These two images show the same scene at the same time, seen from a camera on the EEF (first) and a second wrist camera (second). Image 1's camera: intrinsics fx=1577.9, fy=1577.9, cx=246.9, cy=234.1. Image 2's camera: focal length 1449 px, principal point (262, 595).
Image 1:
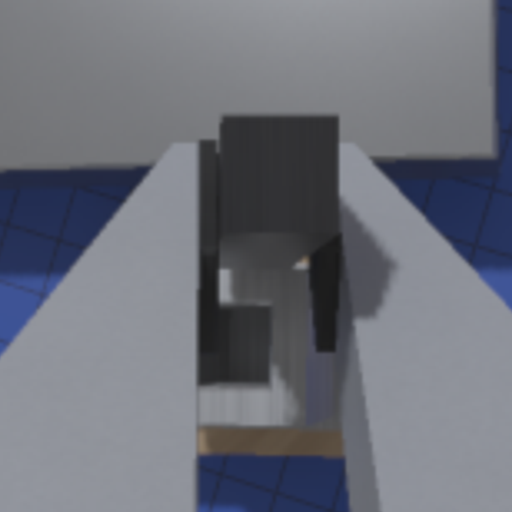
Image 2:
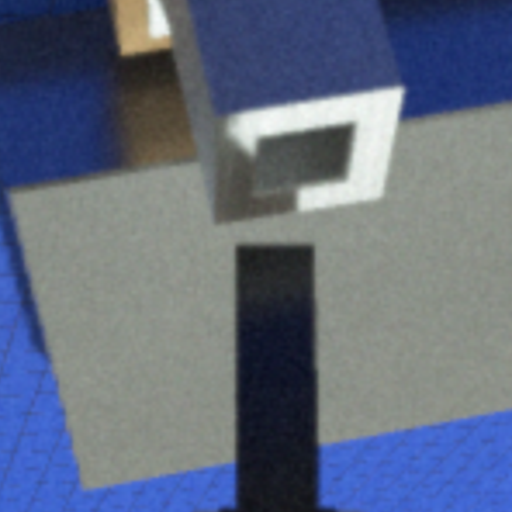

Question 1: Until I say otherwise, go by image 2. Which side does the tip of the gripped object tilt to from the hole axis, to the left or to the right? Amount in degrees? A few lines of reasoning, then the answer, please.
Tip at (273, 265)
20 mm back along its center line: (275, 417)
If it were straight, that would be at (310, 414)
The difference has a component of 34.0 px to the left
At about 8.68 px/mm, that's 34.0 / 8.68 = 3.9 mm
Its rear end leans asin(3.9 / 20) = 11° that way, so its tip points to the right
=> Right, 11°
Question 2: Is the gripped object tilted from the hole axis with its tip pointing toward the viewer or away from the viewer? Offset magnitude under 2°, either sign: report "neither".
Away
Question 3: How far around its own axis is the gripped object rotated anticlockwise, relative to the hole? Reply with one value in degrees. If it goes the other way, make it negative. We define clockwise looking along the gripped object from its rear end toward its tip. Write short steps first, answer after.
Across its tip, its midline runs from (234, 265) to (312, 265)
Matched to the hole, that would run from (234, 264) to (312, 265)
So it's rolled about 1° anticlockwise
=> 1
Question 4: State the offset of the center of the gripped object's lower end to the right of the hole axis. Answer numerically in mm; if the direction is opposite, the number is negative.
-6.3
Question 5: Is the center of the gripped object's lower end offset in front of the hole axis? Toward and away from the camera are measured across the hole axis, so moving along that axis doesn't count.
No
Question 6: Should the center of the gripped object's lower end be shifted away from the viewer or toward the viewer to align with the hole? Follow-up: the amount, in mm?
Toward, 13.3 mm
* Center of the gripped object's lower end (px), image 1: (252, 233)
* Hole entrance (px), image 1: (229, 345)
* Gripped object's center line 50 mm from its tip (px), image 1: (267, 201)
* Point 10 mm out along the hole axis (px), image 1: (213, 345)
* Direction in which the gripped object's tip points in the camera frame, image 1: [-0.02, 0.06, 1.00]
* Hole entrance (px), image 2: (303, 160)
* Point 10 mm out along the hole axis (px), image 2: (323, 237)
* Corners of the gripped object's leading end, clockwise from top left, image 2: (234, 243), (314, 244), (310, 285), (234, 285)
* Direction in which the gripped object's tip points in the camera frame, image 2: [-0.01, -0.95, 0.32]
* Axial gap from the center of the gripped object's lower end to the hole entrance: 4.1 mm
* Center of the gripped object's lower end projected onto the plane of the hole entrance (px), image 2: (266, 235)
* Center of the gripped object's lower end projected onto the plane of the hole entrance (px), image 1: (258, 235)
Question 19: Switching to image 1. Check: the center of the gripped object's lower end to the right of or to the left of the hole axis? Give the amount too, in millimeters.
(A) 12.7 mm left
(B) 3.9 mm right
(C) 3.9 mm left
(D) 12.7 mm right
B
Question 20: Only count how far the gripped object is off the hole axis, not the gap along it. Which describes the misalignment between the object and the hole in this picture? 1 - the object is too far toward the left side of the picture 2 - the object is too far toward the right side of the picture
2
